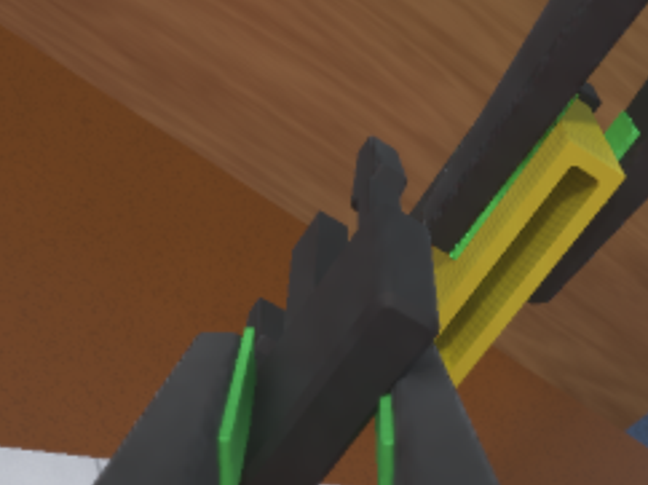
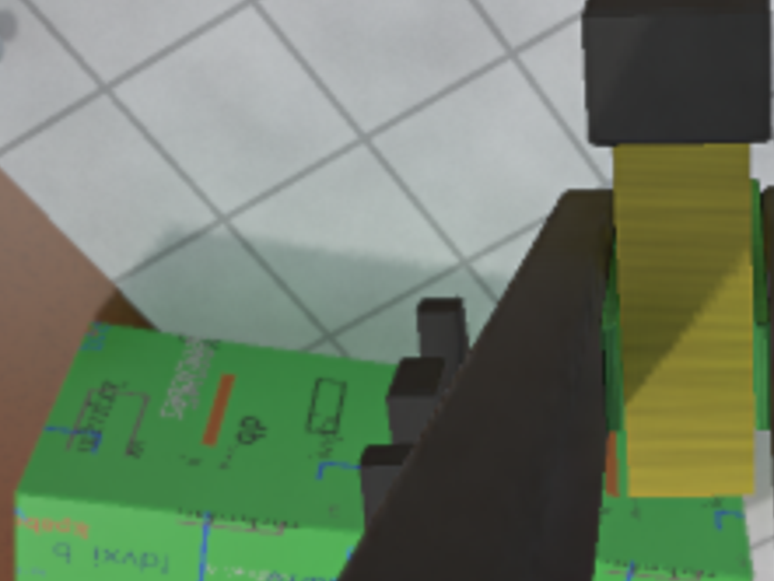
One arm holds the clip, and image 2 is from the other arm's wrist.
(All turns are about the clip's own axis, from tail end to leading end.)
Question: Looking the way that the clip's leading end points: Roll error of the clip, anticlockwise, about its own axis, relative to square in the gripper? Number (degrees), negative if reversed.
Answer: -32
